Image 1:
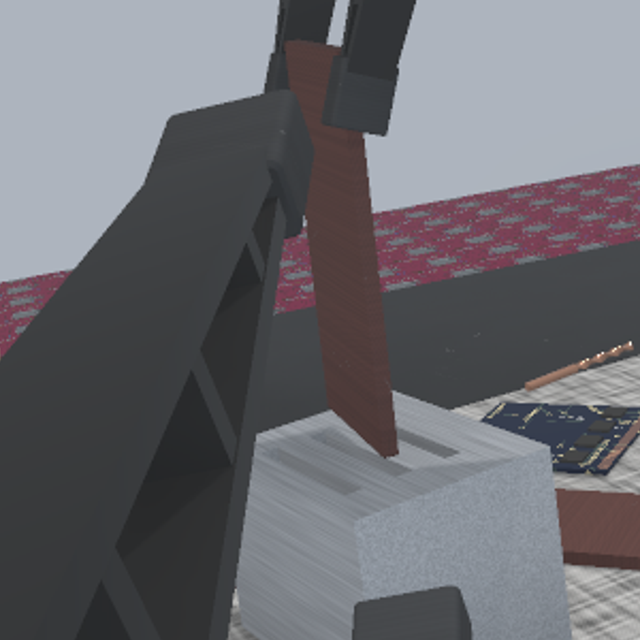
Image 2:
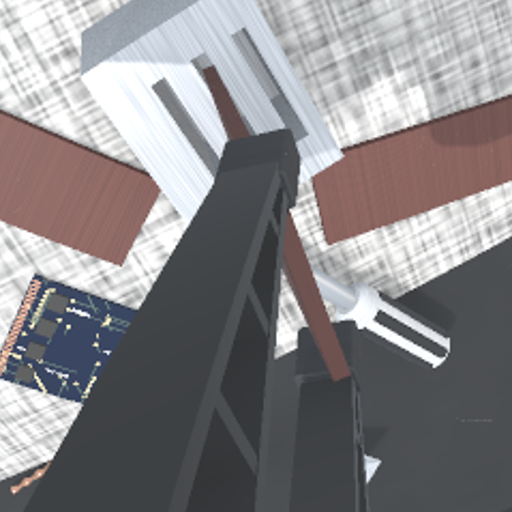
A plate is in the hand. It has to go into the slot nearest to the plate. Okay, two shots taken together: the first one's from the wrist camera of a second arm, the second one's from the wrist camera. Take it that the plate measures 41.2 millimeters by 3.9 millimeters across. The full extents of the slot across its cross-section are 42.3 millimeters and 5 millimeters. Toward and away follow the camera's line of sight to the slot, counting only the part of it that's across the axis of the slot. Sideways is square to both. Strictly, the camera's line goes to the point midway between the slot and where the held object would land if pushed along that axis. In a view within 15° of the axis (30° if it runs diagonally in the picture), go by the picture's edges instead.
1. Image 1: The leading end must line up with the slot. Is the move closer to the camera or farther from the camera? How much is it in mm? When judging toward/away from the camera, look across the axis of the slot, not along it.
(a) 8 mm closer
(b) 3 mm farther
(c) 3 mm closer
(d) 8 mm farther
c

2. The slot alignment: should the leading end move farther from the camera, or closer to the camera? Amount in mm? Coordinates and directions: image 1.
3 mm closer

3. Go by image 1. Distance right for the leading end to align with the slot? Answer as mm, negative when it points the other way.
-2

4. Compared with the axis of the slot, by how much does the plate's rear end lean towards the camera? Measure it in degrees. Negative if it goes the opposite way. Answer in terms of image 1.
2

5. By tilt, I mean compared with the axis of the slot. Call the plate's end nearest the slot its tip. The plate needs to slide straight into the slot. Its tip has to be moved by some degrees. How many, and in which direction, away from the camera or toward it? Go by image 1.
2 degrees, toward the camera.

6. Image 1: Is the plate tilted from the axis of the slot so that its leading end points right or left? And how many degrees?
1 deg left

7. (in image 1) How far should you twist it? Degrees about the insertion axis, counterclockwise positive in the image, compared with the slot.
+12

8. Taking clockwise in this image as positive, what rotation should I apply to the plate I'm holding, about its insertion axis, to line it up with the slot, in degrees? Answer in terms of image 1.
-12°
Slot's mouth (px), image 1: (358, 452)
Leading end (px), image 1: (361, 430)
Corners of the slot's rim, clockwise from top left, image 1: (308, 437), (324, 431), (413, 470), (396, 476)
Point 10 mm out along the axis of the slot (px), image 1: (353, 414)
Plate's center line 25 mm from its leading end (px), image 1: (350, 334)
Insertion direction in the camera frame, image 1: [0.12, 0.98, 0.16]
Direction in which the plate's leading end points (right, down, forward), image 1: [0.10, 0.97, 0.20]
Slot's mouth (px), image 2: (232, 111)
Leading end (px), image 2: (230, 127)
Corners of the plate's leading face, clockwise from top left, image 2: (201, 69), (214, 64), (257, 182), (246, 186)
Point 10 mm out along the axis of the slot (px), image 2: (238, 123)
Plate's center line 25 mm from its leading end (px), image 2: (244, 159)
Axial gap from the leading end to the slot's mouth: 5 mm
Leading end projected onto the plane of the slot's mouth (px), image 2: (227, 122)
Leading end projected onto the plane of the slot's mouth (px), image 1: (364, 447)

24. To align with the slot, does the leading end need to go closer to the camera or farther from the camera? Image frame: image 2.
Closer

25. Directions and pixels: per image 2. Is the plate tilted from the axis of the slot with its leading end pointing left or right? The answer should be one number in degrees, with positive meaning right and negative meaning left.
0
